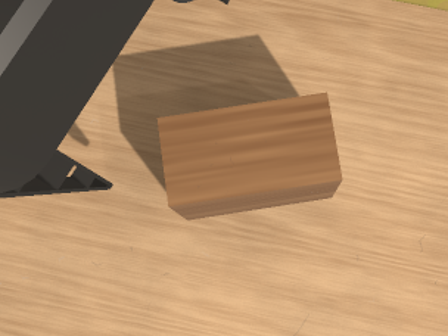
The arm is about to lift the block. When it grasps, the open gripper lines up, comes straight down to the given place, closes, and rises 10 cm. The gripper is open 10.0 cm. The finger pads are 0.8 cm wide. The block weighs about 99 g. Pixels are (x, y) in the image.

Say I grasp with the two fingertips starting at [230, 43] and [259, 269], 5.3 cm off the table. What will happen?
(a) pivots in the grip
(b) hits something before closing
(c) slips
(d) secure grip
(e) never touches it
d
